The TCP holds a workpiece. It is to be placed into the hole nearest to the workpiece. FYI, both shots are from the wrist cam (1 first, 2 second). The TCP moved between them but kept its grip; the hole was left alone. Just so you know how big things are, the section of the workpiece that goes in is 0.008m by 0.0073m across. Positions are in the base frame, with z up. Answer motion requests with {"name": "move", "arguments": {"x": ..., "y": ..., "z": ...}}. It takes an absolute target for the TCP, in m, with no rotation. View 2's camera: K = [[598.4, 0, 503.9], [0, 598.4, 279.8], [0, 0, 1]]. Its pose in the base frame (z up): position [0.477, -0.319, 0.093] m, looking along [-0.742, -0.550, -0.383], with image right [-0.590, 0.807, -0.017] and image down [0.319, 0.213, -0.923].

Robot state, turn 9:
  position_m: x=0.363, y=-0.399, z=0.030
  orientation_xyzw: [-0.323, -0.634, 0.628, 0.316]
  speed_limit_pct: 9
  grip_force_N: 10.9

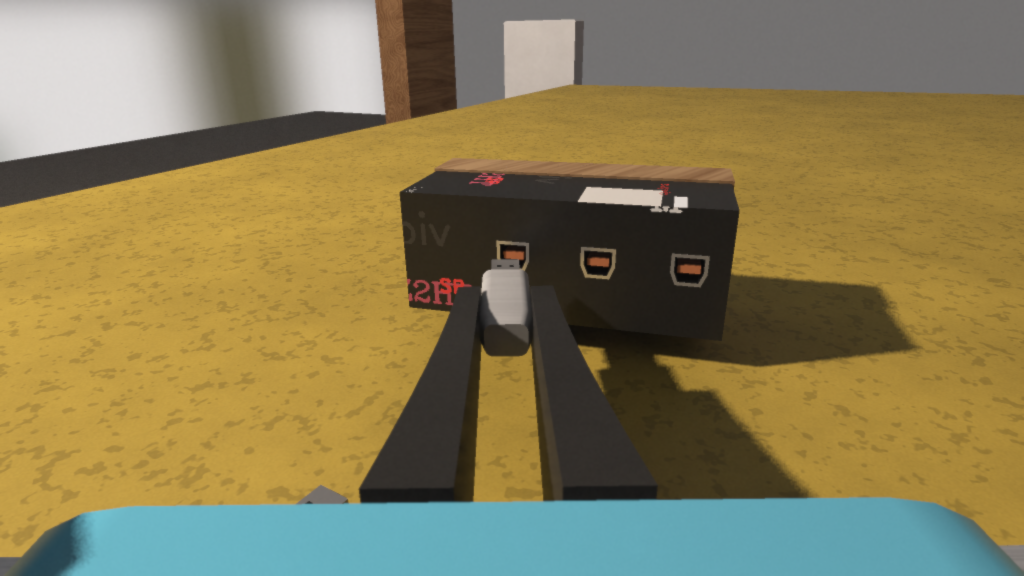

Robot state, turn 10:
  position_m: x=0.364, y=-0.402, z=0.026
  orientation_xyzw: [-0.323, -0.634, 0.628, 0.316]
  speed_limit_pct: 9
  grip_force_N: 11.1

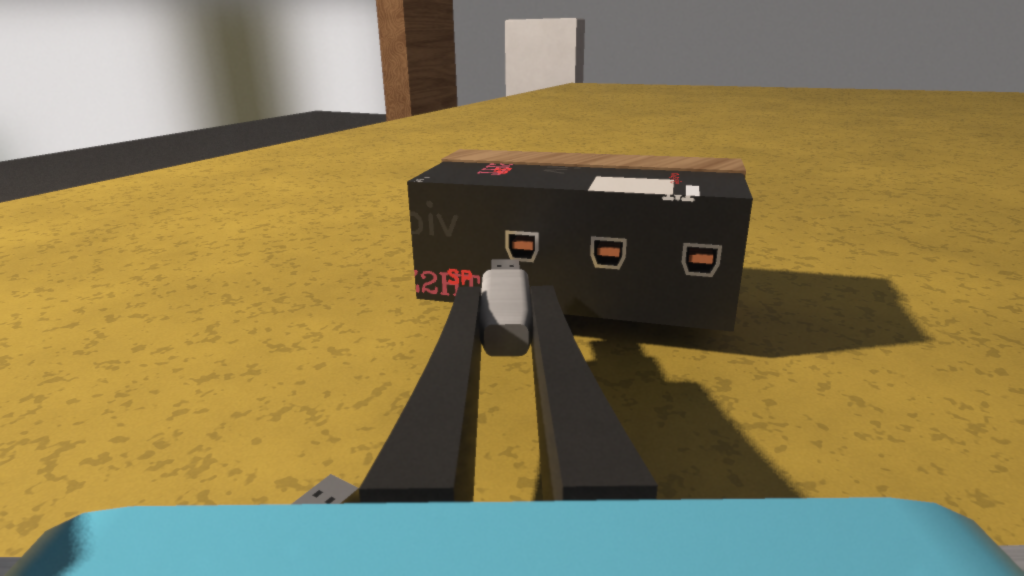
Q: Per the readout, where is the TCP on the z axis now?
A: 0.026
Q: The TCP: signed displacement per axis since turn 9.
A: x=0.001, y=-0.003, z=-0.004
